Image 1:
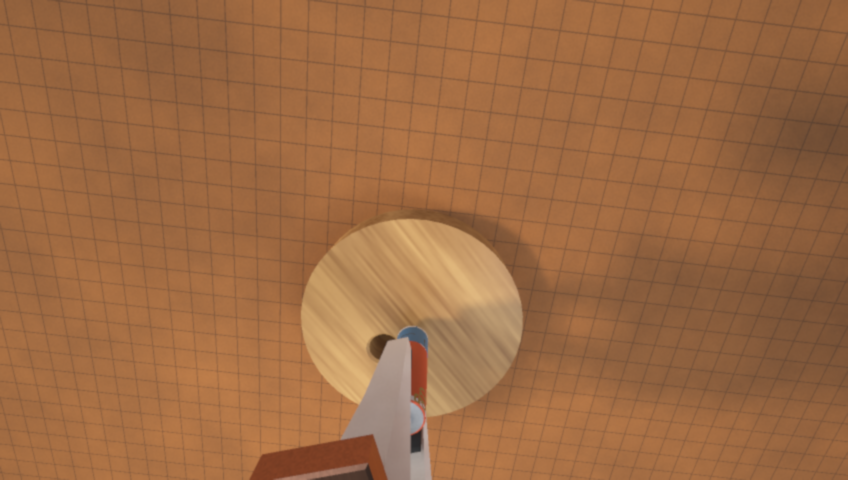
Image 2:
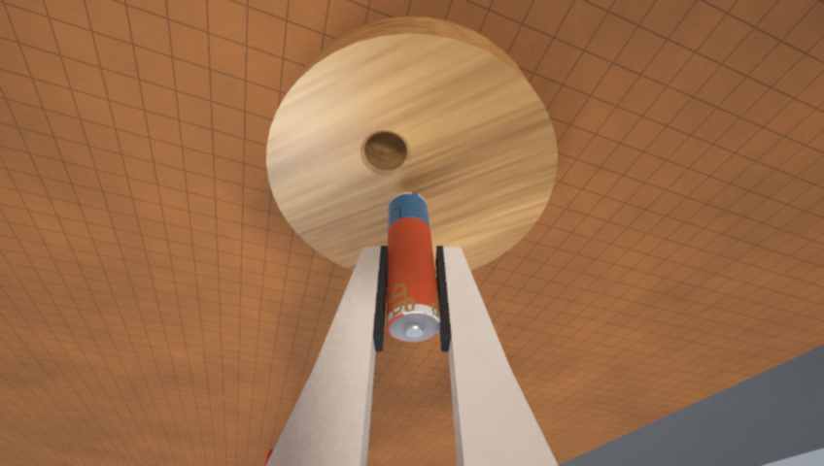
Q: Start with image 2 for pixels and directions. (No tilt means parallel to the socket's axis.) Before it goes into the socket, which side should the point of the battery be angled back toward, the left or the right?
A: It should be angled back toward the right.

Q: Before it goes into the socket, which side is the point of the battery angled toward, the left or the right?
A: It's angled toward the left.

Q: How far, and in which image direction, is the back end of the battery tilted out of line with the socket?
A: 2° to the right

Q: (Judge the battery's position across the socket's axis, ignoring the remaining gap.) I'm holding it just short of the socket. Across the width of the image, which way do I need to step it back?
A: To the left.

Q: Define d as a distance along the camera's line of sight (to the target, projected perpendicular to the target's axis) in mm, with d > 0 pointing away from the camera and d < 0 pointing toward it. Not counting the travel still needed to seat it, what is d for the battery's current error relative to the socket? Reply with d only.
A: 16.1

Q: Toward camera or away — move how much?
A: 16.1 mm toward the camera.

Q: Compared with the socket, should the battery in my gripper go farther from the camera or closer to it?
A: It should go closer to the camera.
